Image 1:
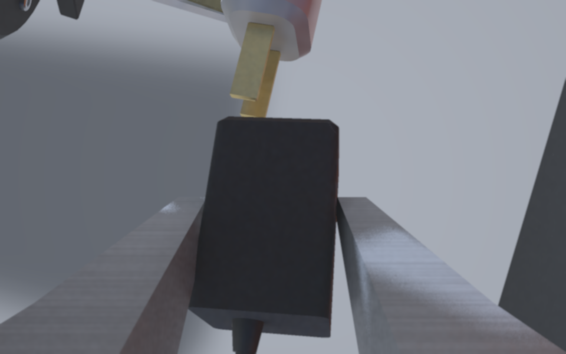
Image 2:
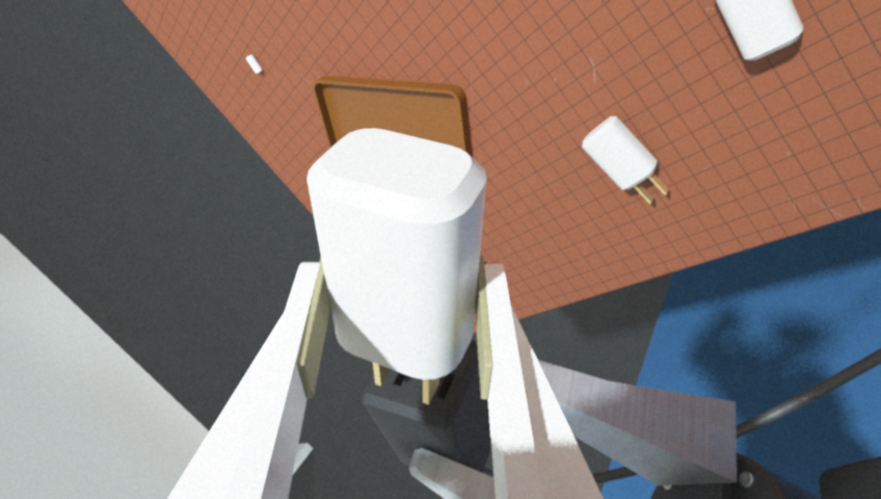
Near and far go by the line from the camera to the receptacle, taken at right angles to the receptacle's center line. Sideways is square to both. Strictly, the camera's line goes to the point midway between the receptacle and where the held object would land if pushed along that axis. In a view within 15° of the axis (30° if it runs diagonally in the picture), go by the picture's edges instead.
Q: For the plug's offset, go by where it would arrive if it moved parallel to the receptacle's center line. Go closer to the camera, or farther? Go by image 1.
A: Closer.
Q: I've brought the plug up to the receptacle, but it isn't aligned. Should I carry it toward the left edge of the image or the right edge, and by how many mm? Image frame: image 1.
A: The right edge, 5.7 mm
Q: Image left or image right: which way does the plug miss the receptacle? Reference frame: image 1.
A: Image left
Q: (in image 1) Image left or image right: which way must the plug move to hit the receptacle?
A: Image right
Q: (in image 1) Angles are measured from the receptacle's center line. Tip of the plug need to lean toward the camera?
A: Yes
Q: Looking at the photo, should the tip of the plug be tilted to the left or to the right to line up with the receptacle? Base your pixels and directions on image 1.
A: To the right.
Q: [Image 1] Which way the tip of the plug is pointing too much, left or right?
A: It points too much to the left.
